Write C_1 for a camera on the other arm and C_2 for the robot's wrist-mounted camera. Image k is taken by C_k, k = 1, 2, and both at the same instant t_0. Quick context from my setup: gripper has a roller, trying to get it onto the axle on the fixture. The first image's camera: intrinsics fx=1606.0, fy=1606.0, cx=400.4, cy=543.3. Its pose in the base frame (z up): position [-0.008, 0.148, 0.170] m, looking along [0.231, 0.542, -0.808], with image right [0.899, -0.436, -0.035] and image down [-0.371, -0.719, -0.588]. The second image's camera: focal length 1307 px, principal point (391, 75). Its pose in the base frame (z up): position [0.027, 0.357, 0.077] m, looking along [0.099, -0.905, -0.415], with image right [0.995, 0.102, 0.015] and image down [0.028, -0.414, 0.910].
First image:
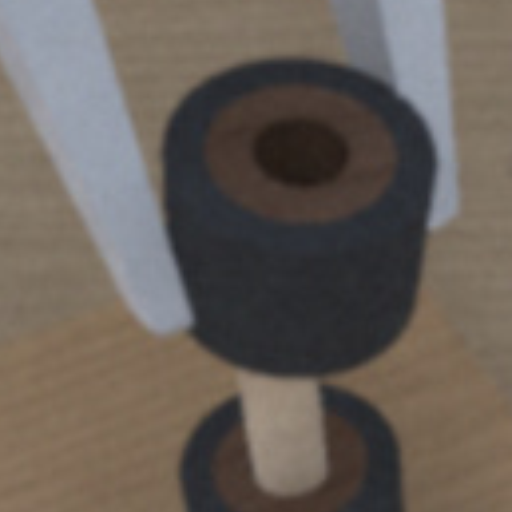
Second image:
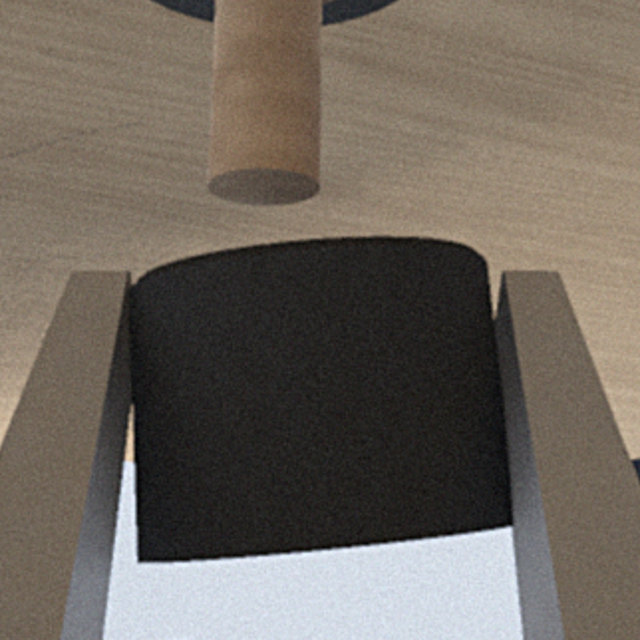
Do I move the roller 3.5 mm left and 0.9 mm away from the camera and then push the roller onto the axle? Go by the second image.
Not yet. Tilt the roller's back end 5° left and 7° toward the camera, pivoting on its leading end. Then make that move, and guide it straight on.
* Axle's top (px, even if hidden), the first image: (273, 346)
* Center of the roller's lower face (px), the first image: (293, 285)
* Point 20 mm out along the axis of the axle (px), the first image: (252, 206)
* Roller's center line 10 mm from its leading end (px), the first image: (297, 218)
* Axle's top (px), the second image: (264, 187)
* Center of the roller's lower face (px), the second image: (309, 269)
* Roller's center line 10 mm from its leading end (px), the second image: (319, 409)
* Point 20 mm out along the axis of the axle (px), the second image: (256, 457)
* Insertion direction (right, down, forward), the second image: [-0.02, -0.91, 0.41]
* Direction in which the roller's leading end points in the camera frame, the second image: [-0.09, -0.95, 0.30]
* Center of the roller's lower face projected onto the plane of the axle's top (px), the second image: (310, 184)
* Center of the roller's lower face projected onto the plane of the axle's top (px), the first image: (298, 329)
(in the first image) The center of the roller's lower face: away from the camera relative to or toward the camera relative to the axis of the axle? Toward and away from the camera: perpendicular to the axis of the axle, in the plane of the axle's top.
Away
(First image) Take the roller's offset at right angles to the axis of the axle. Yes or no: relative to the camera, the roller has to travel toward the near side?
Yes
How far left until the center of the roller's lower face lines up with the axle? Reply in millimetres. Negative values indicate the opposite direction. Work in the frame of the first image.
+3.0
